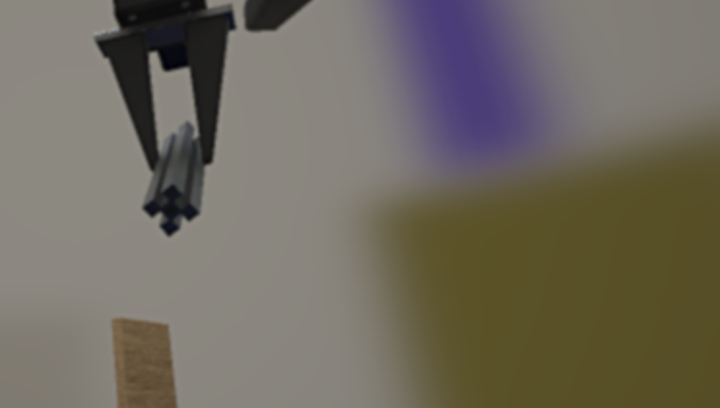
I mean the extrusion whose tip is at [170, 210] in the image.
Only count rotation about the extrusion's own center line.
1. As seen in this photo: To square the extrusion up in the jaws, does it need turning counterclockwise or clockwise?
clockwise
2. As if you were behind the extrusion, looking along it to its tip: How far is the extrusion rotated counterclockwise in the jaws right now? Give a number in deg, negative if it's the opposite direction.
-29.9
